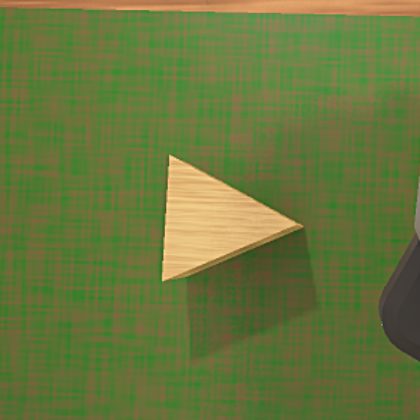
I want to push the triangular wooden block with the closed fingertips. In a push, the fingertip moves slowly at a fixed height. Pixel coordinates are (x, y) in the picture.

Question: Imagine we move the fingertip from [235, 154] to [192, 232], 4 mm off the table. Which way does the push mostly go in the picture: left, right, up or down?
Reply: down

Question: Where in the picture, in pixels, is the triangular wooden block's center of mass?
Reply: [219, 221]

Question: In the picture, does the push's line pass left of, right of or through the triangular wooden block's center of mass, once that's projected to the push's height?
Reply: Left of it

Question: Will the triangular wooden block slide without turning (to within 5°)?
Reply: No.
